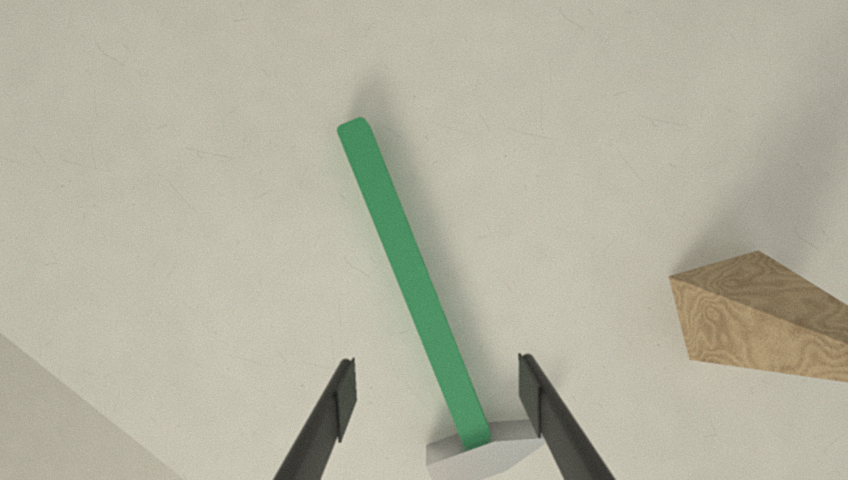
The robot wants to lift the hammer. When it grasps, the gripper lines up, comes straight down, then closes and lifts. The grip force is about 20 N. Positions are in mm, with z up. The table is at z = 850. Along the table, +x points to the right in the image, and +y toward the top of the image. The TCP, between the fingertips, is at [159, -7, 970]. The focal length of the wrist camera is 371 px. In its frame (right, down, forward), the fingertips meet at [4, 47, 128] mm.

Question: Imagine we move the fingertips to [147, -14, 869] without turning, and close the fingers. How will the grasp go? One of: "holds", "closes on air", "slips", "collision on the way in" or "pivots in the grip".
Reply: closes on air
